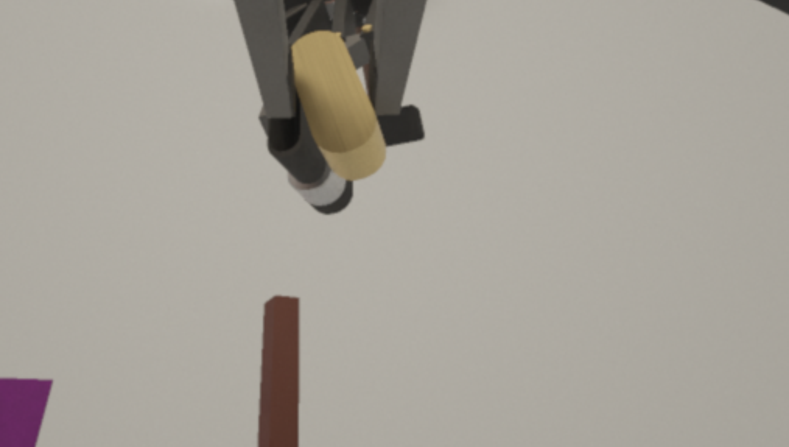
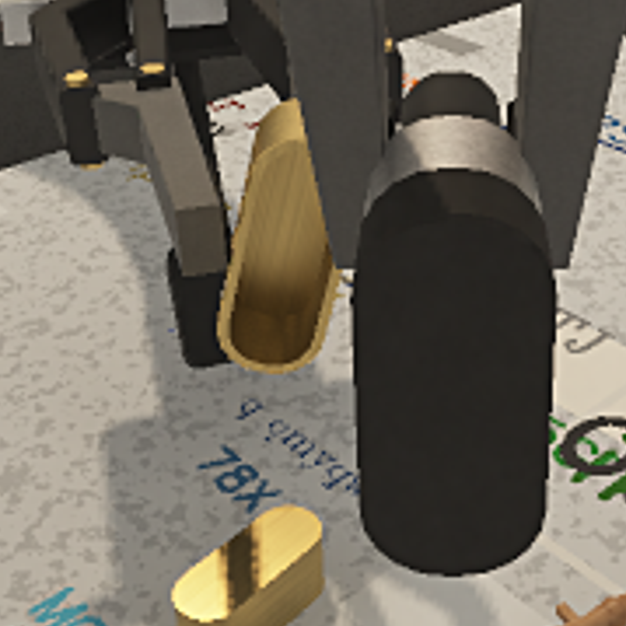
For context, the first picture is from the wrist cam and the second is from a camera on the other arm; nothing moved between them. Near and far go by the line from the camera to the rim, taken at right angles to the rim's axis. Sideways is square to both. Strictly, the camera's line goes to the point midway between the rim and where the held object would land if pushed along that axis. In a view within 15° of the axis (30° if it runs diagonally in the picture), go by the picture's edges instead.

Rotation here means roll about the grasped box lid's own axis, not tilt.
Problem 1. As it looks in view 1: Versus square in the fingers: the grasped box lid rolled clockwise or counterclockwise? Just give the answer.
Counterclockwise
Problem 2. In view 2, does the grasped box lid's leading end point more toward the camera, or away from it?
Toward
